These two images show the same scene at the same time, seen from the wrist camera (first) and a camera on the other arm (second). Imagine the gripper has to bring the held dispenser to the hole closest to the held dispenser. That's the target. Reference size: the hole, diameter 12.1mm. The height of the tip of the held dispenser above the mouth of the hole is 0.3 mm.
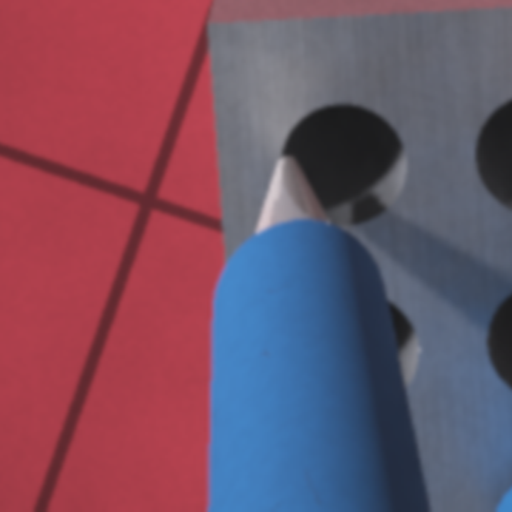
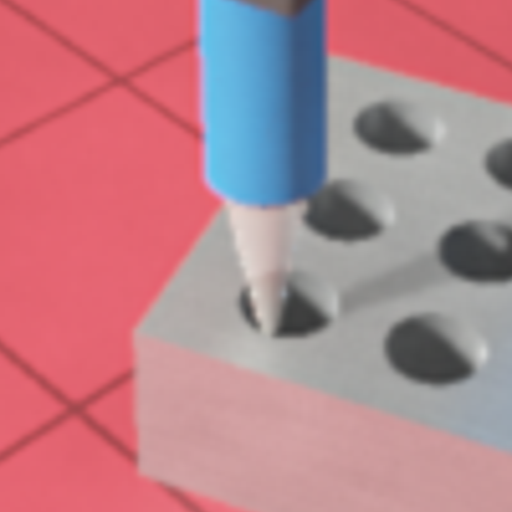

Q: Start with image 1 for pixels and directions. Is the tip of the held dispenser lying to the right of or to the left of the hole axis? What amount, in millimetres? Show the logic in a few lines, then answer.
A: Tip at [287, 167], hole at [343, 165]
Gap along the axis ≈ 0.3 mm
Pushed straight in, it lands at [287, 165]
Its miss has a component of 55.7 px to the left
Scale that way ≈ 10.49 px/mm
Offset = 55.7 / 10.49 = 5.3 mm
=> Left, 5.3 mm
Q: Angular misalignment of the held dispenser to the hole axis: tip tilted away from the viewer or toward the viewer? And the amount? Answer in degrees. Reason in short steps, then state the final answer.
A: Tip at [287, 167]
30 mm back along its center line: [306, 380]
If it were straight, that would be at [260, 422]
The difference has a component of 42.2 px toward the viewer
At about 13.41 px/mm, that's 42.2 / 13.41 = 3.1 mm
Its tail end leans asin(3.1 / 30) = 6° that way, so its tip points away from the viewer
=> Away, 6°
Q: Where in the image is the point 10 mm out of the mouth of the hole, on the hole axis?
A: [341, 234]
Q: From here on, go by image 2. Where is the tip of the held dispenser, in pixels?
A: [269, 329]
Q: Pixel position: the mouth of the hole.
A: [289, 303]
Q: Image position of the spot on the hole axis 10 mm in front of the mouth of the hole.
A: [291, 241]
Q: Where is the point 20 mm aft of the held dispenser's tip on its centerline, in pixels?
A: [266, 185]
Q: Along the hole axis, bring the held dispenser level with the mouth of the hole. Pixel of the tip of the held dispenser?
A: [269, 331]
